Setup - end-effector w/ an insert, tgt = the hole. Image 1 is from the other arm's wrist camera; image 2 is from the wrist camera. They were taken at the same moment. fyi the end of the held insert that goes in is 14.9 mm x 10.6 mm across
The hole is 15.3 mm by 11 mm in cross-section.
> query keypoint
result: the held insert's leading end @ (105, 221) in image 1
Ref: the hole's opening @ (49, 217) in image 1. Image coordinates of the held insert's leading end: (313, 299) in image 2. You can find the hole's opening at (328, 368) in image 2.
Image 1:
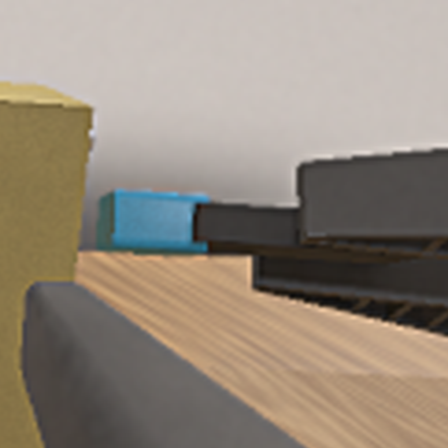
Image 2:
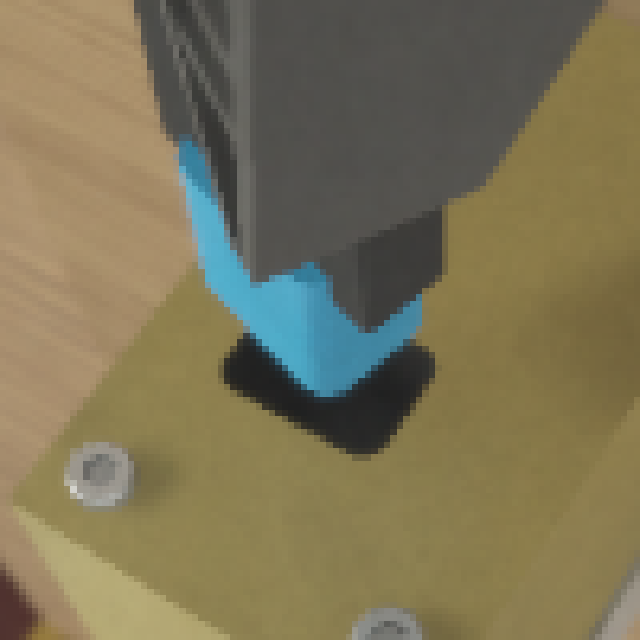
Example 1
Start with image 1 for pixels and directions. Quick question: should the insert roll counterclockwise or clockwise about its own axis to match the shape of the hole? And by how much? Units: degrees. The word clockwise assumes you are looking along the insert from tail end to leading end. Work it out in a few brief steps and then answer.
Across its leading end, its midline runs from (104, 248) to (107, 193)
Matched to the hole, that would run from (102, 248) to (108, 193)
So it's rolled about 16° clockwise
Final answer: counterclockwise, 16°

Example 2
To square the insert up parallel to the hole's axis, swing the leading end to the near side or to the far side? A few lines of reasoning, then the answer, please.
Leading end at (105, 221)
30 mm back along its center line: (264, 231)
If it were straight, that would be at (261, 230)
The difference has a component of 3.6 px to the near side
At about 2.04 px/mm, that's 3.6 / 2.04 = 1.8 mm
Its tail end leans asin(1.8 / 30) = 3° that way, so its leading end points to the far side
Final answer: near side

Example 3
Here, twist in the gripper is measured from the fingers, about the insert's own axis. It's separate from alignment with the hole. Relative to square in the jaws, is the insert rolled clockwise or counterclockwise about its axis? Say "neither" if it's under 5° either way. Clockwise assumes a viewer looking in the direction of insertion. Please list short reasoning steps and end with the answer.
Across its leading end, its midline runs from (104, 248) to (107, 193)
Square in the fingers, that would run from (105, 246) to (105, 195)
So it's rolled about 16° counterclockwise
Final answer: counterclockwise

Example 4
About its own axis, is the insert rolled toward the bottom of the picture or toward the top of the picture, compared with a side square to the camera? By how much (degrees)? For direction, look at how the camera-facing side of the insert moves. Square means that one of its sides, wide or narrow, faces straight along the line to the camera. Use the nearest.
up, 6°

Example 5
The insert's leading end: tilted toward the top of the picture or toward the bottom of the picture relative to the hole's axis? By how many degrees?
up, 1°
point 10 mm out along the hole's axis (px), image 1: (102, 220)
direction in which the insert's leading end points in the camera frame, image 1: [-0.99, -0.06, -0.09]
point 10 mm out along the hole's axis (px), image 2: (313, 304)
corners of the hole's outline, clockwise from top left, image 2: (287, 275), (447, 358), (372, 467), (209, 377)
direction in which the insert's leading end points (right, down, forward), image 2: [0.01, 0.61, 0.79]
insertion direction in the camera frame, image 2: [0.06, 0.63, 0.77]
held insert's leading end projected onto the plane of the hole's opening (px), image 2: (329, 367)
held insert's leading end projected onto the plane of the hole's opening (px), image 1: (49, 217)
